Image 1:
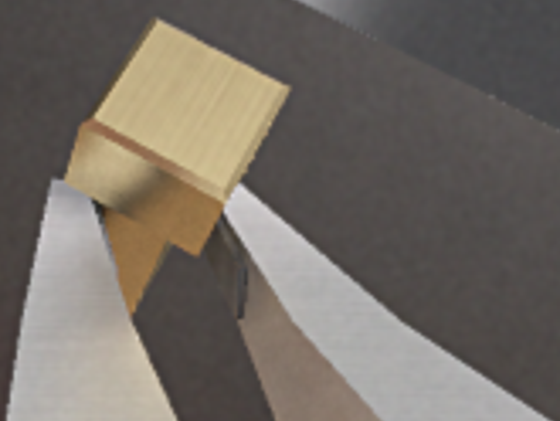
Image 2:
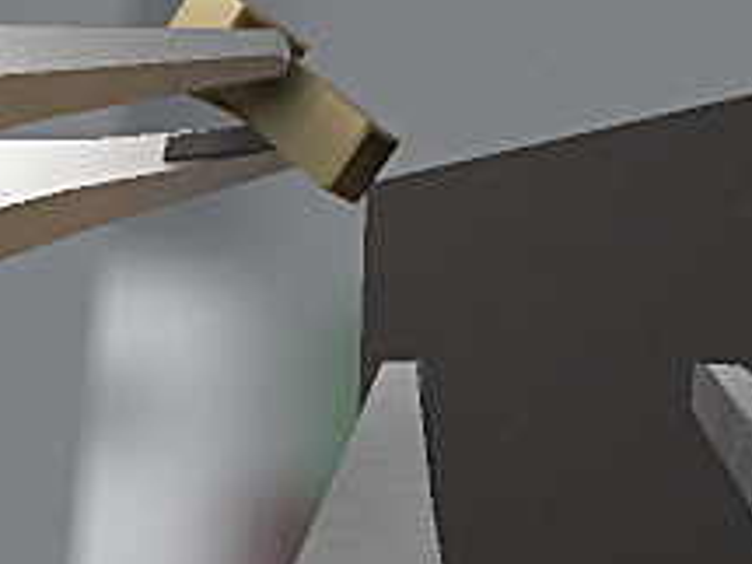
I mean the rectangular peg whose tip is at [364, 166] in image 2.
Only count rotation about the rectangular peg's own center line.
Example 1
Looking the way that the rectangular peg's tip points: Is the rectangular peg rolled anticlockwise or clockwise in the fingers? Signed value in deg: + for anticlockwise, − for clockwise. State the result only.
-31.4
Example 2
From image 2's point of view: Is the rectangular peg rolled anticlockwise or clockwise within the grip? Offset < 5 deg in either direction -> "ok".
anticlockwise
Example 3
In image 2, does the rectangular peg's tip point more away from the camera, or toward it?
toward
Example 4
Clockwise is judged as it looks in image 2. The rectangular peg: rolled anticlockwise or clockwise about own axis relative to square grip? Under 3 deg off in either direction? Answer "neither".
anticlockwise
